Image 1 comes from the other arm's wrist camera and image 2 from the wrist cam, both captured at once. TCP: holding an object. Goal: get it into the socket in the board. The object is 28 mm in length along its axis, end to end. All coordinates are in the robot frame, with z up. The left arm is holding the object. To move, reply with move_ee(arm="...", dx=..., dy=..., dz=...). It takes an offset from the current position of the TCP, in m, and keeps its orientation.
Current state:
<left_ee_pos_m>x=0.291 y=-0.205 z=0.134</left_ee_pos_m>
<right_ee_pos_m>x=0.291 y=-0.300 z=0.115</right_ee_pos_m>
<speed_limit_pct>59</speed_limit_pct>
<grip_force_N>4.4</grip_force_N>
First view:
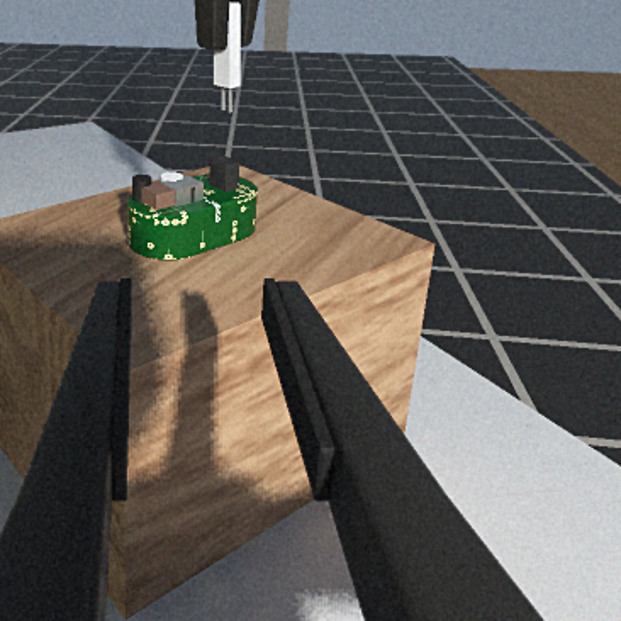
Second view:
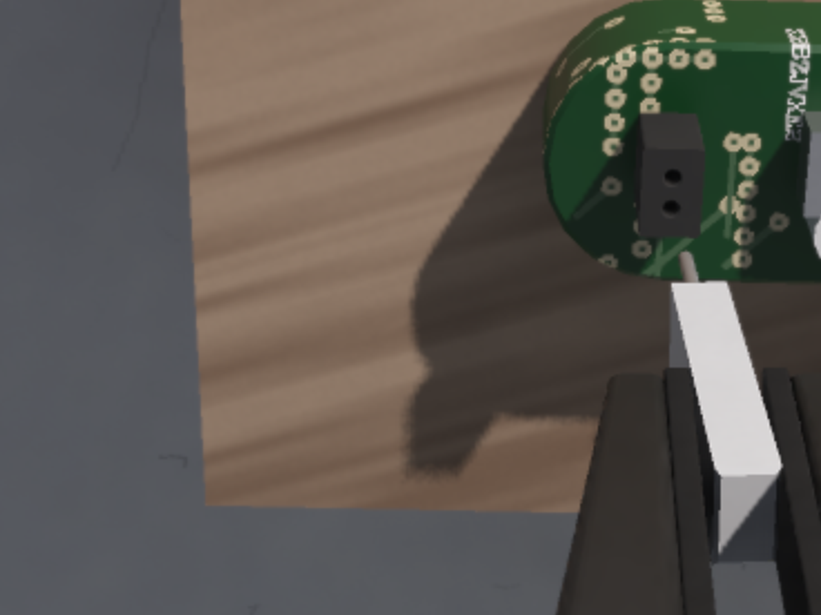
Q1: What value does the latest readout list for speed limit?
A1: 59%
